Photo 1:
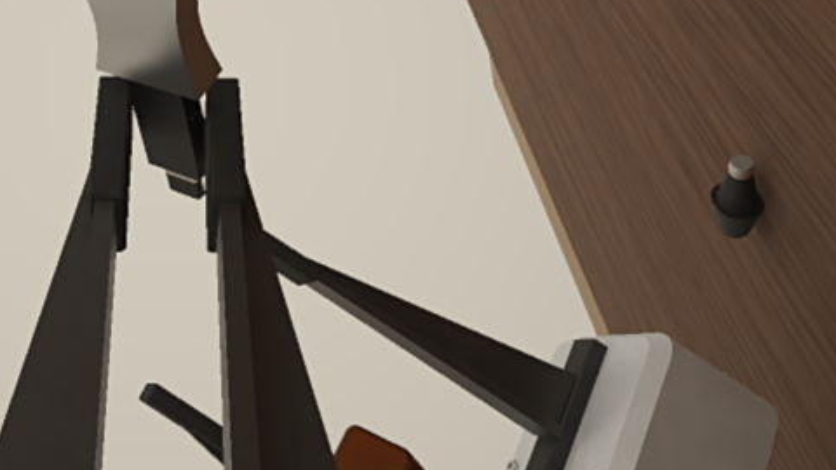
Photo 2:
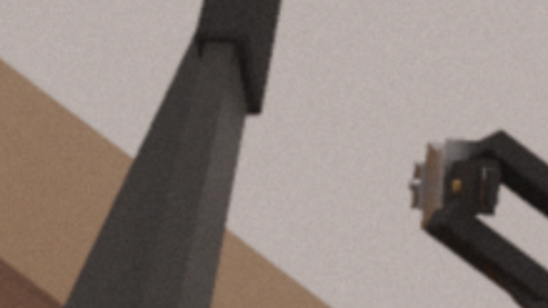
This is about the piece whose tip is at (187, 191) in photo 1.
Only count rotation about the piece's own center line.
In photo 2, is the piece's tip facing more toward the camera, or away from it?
toward
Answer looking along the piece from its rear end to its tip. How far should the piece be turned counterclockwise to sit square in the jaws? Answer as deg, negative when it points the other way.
31
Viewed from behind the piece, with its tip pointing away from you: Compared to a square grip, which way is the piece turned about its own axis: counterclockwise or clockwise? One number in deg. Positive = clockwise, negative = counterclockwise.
31
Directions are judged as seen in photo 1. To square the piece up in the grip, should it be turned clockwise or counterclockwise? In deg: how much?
counterclockwise, 31 degrees
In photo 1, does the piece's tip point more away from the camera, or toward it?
away
